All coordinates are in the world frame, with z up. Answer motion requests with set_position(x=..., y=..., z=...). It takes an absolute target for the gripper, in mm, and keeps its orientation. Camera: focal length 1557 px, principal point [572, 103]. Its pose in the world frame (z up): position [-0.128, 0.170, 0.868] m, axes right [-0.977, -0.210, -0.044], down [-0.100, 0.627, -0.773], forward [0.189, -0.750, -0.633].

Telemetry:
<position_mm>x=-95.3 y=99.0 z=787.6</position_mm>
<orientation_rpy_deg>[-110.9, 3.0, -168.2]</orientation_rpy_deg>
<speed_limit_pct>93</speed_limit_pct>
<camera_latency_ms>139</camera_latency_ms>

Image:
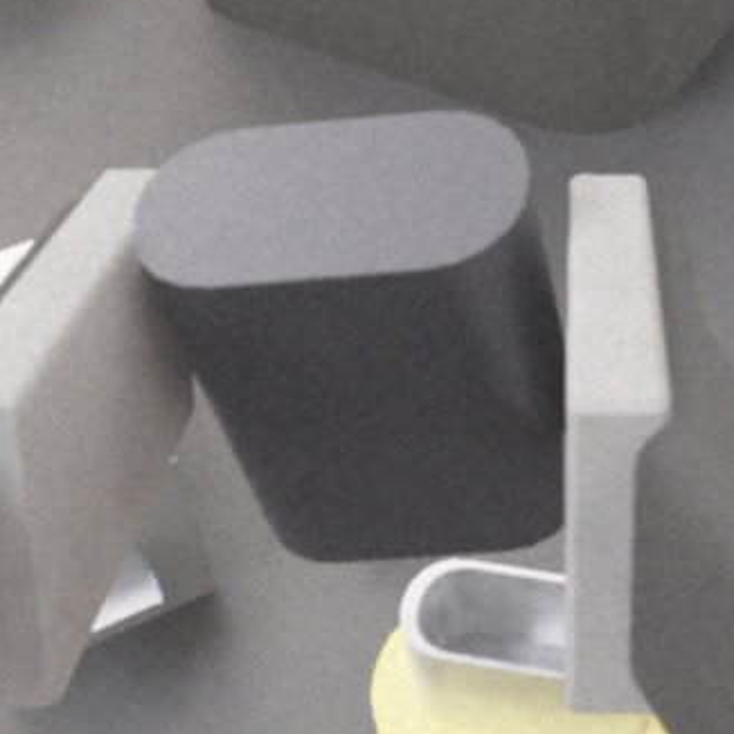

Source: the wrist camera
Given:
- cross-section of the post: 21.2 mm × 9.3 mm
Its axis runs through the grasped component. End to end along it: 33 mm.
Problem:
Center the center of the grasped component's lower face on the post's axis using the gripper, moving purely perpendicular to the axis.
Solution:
set_position(x=-102.4, y=99.8, z=787.6)
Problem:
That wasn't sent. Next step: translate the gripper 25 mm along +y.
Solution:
set_position(x=-95.3, y=124.0, z=787.6)
